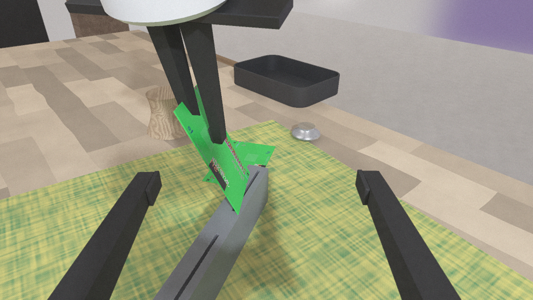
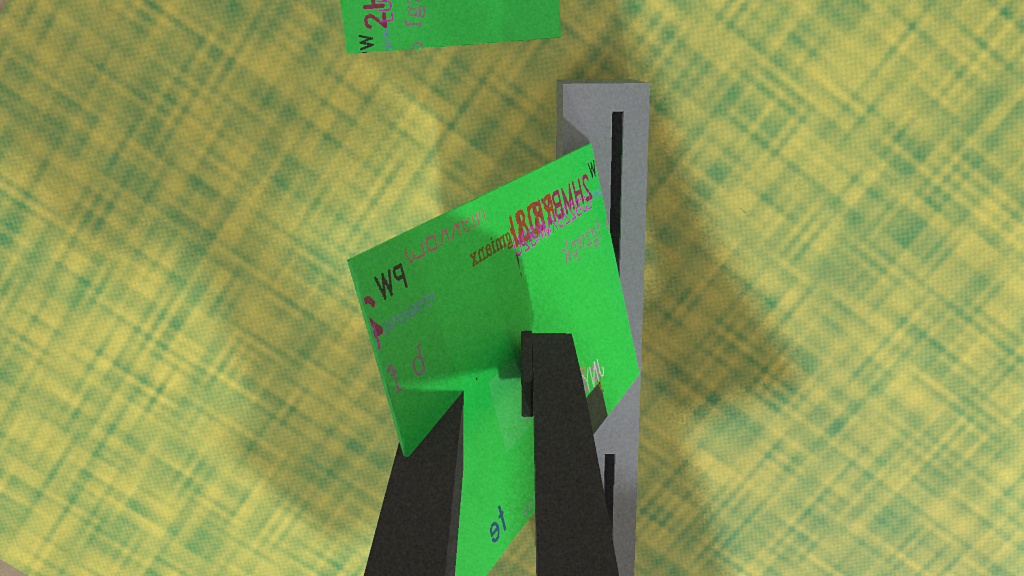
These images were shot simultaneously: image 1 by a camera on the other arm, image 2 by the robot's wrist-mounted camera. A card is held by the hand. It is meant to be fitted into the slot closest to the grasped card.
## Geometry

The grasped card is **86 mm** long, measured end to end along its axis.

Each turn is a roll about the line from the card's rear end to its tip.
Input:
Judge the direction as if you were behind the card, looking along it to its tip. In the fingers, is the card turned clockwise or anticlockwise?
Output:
anticlockwise

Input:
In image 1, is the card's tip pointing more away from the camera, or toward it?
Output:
away

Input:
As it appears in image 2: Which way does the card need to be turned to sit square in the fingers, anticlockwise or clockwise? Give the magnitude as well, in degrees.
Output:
clockwise, 14 deg

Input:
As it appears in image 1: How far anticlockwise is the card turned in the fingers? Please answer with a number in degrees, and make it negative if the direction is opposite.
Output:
+14
